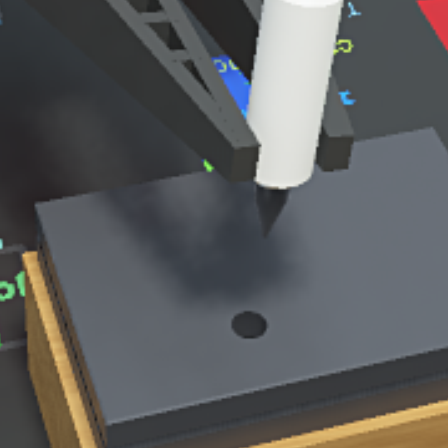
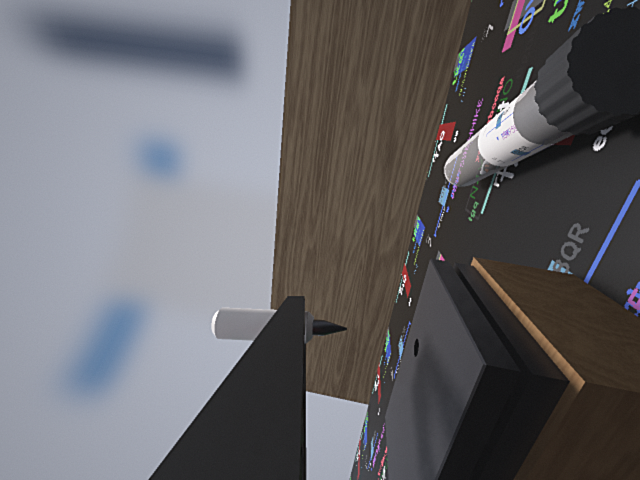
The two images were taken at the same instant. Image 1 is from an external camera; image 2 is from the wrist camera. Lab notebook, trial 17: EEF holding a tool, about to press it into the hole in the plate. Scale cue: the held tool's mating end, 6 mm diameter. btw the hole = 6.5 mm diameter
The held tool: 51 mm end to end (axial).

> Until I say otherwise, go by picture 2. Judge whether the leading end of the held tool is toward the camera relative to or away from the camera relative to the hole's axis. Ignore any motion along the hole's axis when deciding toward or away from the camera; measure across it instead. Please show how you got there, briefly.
Picture 2: leading end at (346, 328), hole at (416, 347)
Picture 1: leading end at (264, 236), hole at (249, 325)
Let g be the gap along the axis, d the offset away from picture 2's camera, and s the offset downward in picture 2
s ≈ -1.8 mm
In picture 2 it looks 25.8 mm out along the axis: 0.97 g + 0.26 d = 25.8
In picture 1 it looks 1.5 mm across the axis (right is positive): 0.85 d + 0.53 s = 1.5
Solving: g = 25.8 mm, d = 2.9 mm
So: Away
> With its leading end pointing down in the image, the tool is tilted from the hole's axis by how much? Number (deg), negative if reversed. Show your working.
Leading end at (346, 328)
50 mm back along its center line: (218, 322)
If it were straight, that would be at (222, 304)
The difference has a component of 18.9 px down in the image
At about 2.67 px/mm, that's 18.9 / 2.67 = 7.1 mm
Its tail end leans asin(7.1 / 50) = 8° that way, so its leading end points up in the image
So: -8
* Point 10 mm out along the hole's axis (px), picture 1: (251, 287)
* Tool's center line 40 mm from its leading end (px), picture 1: (297, 35)
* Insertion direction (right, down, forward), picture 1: [-0.03, 0.77, 0.64]
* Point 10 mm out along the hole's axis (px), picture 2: (388, 342)
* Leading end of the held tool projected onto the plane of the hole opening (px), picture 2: (414, 342)
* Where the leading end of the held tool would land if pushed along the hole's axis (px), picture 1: (256, 338)
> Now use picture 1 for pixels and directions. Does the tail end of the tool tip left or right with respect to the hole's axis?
Right
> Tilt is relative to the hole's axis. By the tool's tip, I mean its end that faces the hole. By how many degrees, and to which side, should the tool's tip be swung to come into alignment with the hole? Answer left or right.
4 degrees, right
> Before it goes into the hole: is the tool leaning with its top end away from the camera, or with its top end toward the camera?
away
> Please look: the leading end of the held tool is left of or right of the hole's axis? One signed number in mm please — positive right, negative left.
1.5
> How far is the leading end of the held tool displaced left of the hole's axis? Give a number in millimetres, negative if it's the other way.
-1.5
